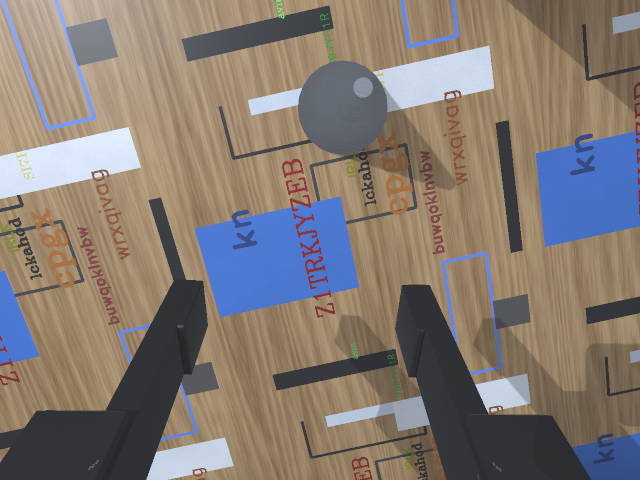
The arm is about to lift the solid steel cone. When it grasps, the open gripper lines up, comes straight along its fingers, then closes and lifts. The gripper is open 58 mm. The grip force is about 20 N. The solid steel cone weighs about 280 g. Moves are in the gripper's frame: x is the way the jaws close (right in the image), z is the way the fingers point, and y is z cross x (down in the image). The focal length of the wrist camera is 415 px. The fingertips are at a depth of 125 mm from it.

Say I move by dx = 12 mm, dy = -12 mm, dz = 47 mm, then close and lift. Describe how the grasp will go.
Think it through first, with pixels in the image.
Open fingertips: (261, 205) and (409, 209)
Their height above the table: 38 mm
Way in: clear.
Between the pads: nothing. They close 24 mm to the side of it.
Answer: The fingers miss it, and close on air.
